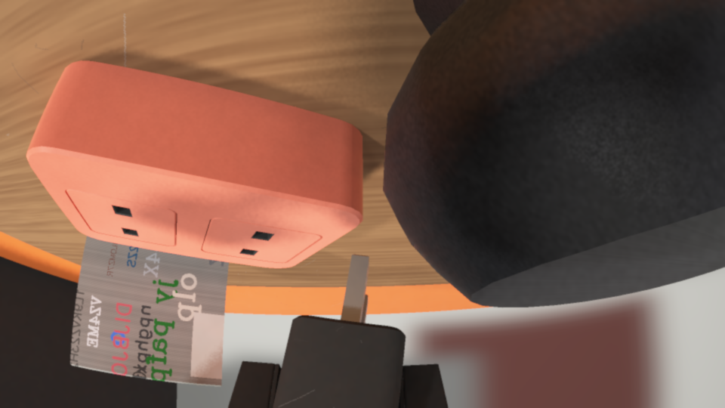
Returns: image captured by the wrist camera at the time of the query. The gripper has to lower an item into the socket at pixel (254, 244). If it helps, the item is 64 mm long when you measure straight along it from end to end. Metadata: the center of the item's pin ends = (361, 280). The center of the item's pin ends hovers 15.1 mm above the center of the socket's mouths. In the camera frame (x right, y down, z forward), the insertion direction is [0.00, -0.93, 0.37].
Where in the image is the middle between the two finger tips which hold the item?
(340, 378)
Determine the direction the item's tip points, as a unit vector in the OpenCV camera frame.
[0.14, -0.79, 0.60]
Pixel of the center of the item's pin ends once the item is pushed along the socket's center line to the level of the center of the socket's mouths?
(361, 226)
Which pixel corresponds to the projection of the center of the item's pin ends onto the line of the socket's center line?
(251, 289)
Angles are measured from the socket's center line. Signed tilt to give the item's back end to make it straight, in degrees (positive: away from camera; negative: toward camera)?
+14°
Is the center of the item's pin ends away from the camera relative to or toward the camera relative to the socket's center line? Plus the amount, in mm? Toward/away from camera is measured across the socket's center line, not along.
toward, 24 mm
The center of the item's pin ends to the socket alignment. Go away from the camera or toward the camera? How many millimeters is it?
away, 24 mm
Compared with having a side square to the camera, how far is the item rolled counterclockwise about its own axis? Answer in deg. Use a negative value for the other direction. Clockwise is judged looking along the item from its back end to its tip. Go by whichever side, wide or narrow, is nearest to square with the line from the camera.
4
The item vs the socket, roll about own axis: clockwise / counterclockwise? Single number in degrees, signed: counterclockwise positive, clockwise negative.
30
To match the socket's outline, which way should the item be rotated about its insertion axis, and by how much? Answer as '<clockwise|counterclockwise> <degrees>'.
clockwise 30
